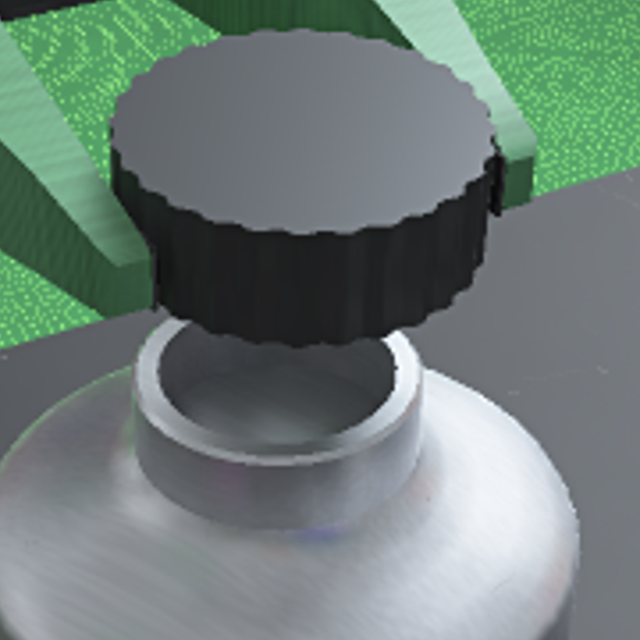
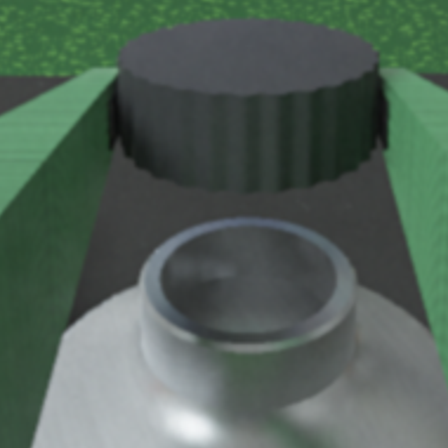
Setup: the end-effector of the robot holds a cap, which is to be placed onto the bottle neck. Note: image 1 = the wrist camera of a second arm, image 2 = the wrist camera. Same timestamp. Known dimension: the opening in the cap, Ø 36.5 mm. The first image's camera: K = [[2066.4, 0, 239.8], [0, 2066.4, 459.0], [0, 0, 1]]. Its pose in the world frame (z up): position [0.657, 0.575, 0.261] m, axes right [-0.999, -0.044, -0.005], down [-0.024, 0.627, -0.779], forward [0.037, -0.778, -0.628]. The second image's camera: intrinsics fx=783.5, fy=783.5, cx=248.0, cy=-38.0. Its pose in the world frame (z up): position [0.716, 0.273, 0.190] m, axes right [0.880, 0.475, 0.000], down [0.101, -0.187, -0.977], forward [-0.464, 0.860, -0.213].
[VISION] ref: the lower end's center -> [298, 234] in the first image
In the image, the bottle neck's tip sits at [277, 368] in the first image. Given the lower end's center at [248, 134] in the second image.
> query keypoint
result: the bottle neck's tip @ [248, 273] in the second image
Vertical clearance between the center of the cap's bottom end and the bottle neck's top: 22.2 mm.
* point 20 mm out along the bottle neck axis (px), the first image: [278, 228]

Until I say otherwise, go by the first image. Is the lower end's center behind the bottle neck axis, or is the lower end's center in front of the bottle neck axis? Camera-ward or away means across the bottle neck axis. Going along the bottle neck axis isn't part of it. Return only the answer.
in front

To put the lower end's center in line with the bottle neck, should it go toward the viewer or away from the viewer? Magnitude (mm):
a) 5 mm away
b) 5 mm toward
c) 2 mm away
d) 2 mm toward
a
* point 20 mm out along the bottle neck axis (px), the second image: [248, 160]
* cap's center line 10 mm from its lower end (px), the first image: [301, 158]
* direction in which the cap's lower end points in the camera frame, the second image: [0.00, 0.98, 0.18]

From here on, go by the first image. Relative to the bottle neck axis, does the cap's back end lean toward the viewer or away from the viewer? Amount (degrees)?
toward, 1.8 degrees

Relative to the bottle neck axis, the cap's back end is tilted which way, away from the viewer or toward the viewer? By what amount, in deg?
toward, 1.8 degrees

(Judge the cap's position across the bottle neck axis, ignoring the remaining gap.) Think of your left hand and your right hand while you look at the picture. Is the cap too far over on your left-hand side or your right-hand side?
It's too far over on the right-hand side.

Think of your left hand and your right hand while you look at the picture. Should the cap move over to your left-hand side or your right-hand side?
It should move over to the left-hand side.
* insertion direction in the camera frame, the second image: [0.00, 0.98, 0.21]
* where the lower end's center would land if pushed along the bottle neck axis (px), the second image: [248, 255]
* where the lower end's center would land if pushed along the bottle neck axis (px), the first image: [296, 391]

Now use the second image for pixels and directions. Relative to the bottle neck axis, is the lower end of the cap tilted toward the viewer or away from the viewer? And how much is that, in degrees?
toward, 2.0 degrees

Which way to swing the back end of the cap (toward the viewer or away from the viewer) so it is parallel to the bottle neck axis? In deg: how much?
toward, 2.0 degrees
